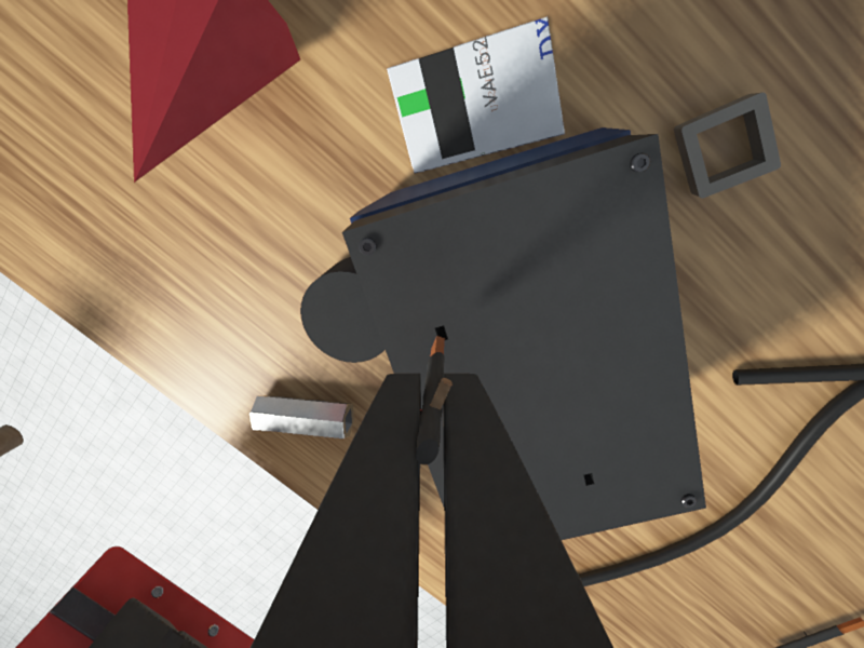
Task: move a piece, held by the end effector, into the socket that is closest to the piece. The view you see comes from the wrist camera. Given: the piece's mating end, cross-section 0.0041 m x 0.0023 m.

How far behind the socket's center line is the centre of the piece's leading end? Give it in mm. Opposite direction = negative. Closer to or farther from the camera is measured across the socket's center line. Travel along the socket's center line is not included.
-0.8
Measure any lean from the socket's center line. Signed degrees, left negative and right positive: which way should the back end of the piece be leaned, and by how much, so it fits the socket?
+2°
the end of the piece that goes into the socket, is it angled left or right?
right
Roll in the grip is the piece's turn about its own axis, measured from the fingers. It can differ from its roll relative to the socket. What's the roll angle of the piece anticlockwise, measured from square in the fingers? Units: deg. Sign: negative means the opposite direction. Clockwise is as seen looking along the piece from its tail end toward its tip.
-21
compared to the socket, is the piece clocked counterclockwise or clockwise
clockwise
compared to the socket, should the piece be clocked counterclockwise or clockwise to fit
counterclockwise
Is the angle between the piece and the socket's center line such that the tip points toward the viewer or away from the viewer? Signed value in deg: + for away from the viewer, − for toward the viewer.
0
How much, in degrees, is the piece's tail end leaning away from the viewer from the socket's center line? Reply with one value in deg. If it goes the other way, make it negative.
0
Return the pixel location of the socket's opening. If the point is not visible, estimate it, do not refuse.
(441, 333)
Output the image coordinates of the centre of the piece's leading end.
(438, 343)
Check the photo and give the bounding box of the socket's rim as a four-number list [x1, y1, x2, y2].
[434, 325, 448, 342]
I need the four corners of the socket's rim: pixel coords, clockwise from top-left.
(434, 327), (444, 325), (448, 339), (439, 342)
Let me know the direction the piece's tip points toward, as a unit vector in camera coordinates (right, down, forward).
[0.05, -0.35, 0.93]
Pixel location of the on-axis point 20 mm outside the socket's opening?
(442, 363)
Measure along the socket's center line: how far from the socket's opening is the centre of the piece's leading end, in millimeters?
9.0 mm
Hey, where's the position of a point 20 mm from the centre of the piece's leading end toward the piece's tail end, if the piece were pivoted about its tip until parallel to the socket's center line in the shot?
(438, 377)
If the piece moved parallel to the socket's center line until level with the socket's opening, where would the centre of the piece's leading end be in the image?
(437, 331)
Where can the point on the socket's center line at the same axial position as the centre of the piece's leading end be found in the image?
(441, 346)
